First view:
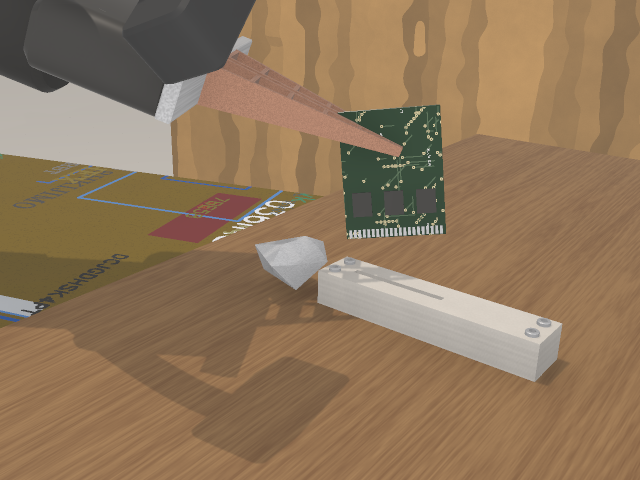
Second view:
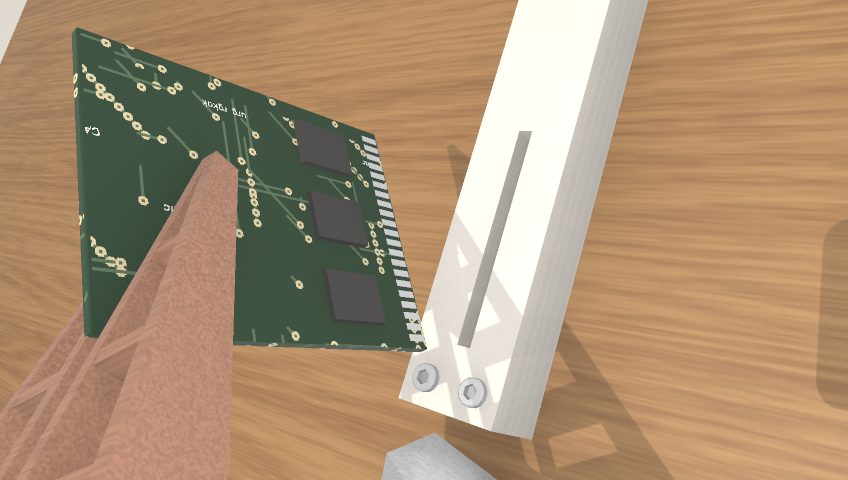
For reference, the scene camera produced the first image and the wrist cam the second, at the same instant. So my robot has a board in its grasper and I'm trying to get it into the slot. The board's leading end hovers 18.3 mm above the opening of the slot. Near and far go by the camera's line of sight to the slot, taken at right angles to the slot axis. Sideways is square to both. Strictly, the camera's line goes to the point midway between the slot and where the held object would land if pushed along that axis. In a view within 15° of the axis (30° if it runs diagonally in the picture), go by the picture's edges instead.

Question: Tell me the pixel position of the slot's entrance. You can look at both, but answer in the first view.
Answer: (397, 284)
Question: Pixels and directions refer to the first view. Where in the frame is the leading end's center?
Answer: (396, 236)
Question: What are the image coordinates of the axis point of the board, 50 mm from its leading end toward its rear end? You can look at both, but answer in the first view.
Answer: (389, 123)
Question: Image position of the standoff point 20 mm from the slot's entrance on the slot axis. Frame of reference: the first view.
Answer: (400, 242)
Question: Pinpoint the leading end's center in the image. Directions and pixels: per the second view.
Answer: (396, 236)
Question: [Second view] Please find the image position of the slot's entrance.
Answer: (495, 235)
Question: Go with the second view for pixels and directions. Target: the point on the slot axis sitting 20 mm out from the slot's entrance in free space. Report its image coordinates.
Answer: (440, 199)
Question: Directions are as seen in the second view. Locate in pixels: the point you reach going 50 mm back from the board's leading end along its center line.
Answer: (129, 179)
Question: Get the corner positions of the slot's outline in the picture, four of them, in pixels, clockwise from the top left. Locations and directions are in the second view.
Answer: (519, 130), (532, 131), (469, 348), (457, 344)
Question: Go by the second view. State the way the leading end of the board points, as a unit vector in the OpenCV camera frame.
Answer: [0.66, 0.15, 0.73]
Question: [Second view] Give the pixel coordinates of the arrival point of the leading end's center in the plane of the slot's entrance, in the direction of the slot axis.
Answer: (450, 264)
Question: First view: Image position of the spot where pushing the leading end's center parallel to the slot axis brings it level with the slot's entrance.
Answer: (393, 274)
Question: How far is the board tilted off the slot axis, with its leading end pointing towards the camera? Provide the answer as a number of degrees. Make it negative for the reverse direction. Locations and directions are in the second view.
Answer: +0.7
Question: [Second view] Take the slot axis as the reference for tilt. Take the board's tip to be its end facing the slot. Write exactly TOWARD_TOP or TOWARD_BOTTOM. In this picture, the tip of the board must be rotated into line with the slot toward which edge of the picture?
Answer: TOWARD_BOTTOM
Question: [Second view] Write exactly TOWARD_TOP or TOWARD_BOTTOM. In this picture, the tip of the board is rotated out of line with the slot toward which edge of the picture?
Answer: TOWARD_TOP
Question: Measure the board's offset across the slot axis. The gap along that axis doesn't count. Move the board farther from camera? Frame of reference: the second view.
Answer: No
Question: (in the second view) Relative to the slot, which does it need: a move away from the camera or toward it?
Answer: toward
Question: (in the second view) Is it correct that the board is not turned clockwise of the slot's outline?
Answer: Yes
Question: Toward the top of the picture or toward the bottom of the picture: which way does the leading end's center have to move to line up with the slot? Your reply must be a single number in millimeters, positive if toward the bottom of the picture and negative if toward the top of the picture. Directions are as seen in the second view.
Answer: -9.7
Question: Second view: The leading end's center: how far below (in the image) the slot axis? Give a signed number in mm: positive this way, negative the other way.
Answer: +9.7
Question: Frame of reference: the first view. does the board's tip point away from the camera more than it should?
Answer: no
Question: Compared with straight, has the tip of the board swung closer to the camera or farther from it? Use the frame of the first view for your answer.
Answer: closer
